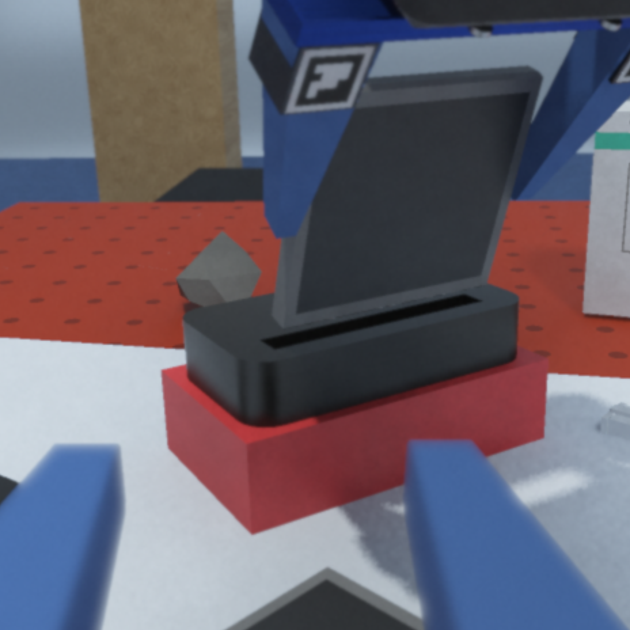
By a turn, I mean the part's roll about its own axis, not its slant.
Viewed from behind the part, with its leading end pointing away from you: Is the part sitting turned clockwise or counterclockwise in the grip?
counterclockwise

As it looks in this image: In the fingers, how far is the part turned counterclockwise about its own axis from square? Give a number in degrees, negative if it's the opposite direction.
2

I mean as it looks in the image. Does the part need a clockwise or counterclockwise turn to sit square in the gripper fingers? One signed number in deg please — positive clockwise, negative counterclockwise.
2
